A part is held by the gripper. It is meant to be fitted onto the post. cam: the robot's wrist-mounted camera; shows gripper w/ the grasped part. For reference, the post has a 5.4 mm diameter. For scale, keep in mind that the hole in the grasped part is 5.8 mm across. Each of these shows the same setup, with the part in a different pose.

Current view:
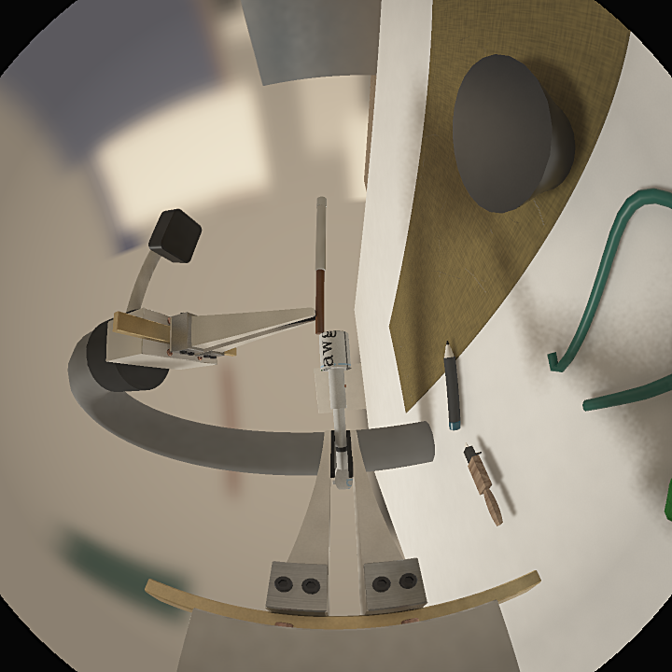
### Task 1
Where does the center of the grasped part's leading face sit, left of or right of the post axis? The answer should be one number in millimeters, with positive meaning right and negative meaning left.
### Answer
8.1

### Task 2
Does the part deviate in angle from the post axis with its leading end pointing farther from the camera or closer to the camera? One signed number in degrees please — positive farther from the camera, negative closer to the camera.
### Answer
5
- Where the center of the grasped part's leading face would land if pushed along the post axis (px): [333, 333]

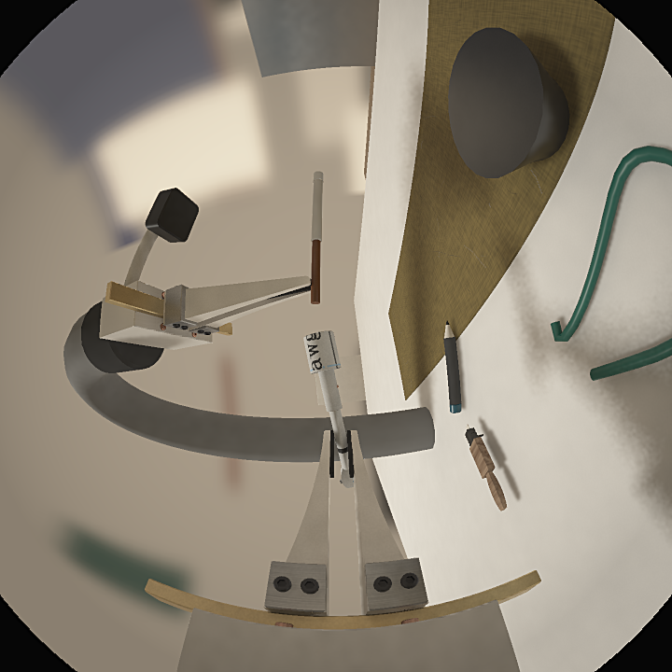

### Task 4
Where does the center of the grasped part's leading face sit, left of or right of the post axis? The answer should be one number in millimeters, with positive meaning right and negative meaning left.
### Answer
1.8

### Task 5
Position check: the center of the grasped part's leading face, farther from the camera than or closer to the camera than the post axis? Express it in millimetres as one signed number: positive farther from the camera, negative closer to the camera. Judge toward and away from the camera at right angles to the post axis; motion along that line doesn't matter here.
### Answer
0.8

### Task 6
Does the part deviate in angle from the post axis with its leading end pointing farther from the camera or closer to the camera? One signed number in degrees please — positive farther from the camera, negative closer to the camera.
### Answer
1
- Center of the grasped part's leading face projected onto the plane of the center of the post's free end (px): [318, 303]

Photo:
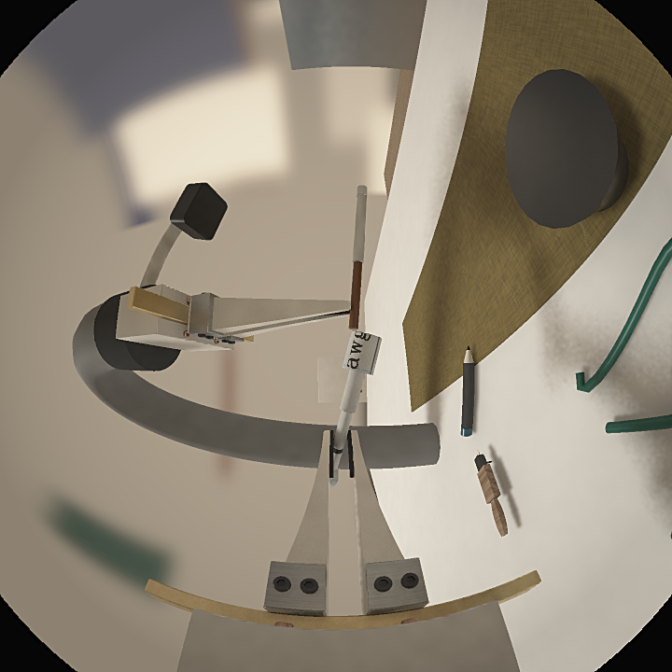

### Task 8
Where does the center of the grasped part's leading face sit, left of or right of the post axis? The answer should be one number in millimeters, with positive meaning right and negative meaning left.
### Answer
7.6

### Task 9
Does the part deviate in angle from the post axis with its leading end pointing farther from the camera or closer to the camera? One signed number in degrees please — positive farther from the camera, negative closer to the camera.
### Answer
-3
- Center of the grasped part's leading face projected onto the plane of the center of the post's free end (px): [367, 329]

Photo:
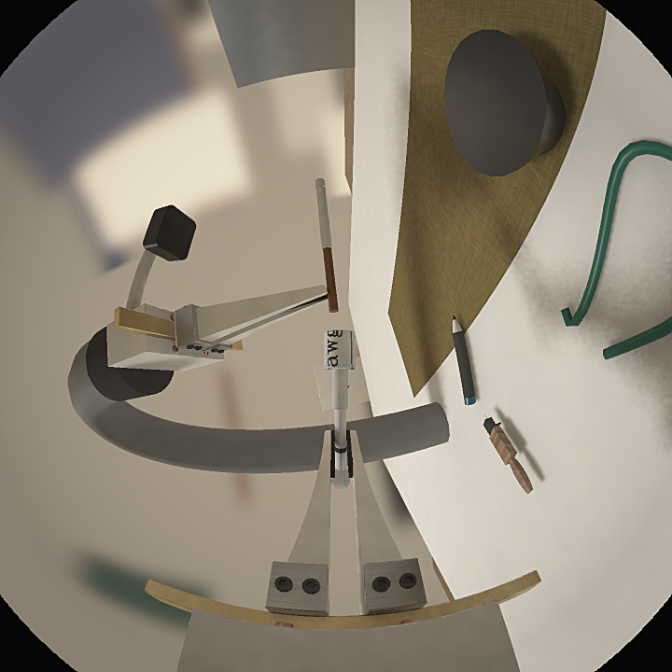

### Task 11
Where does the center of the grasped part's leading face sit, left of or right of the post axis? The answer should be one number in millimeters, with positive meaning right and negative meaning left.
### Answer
1.9

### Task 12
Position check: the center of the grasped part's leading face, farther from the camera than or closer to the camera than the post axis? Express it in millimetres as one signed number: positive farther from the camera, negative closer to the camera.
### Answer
1.3

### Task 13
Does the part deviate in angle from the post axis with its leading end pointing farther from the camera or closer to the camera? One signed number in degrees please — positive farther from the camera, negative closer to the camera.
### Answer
1
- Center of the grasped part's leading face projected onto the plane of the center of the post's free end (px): [337, 311]
